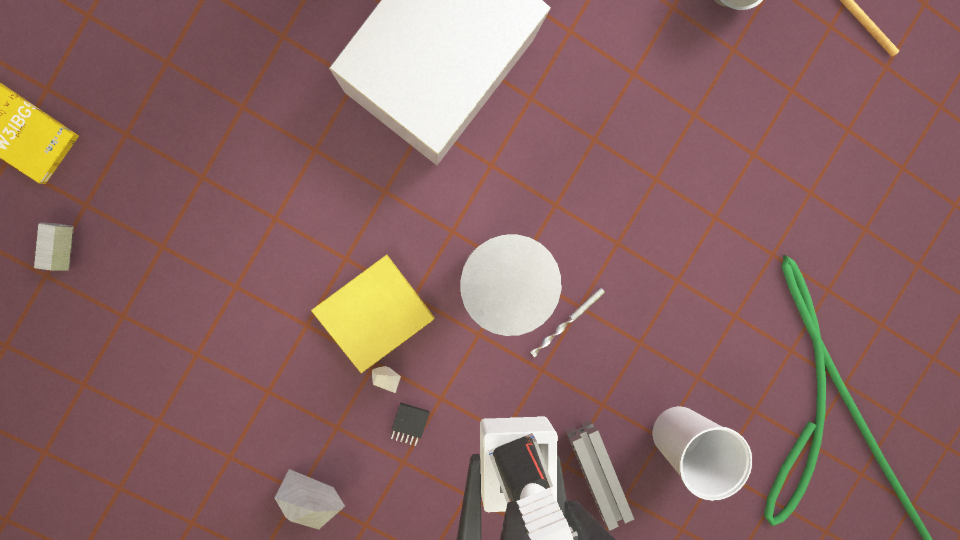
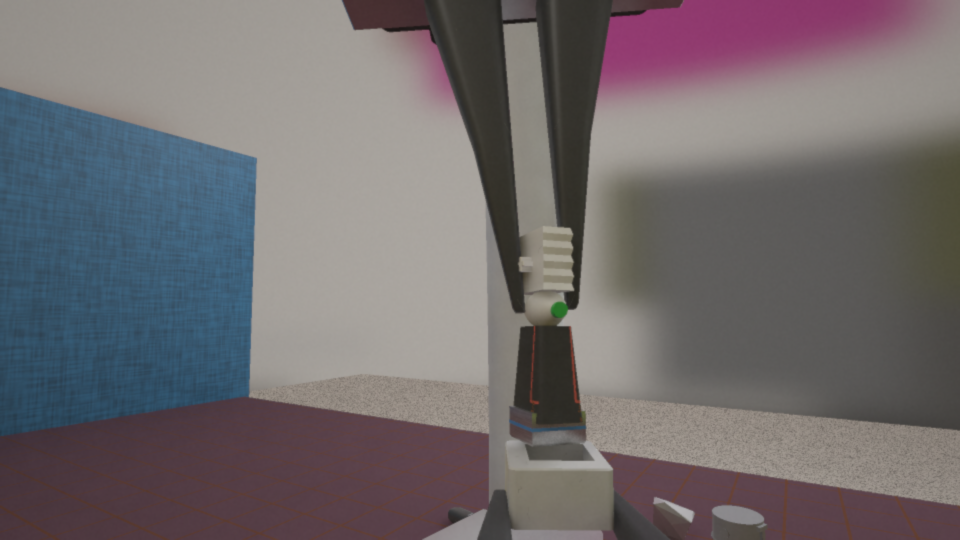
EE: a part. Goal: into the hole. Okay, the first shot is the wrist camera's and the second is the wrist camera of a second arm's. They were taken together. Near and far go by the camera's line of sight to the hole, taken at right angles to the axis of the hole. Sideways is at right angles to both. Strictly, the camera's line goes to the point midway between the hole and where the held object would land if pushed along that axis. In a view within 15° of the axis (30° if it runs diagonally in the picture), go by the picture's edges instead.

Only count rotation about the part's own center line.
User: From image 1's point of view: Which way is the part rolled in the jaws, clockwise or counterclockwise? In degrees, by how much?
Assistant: counterclockwise, 19.6°
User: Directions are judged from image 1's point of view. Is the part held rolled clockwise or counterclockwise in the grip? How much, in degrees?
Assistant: counterclockwise, 19.6°
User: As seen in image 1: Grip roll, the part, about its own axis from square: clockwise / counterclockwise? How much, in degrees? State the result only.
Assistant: counterclockwise, 19.6°
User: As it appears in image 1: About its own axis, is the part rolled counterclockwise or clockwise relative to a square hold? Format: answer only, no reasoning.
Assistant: counterclockwise
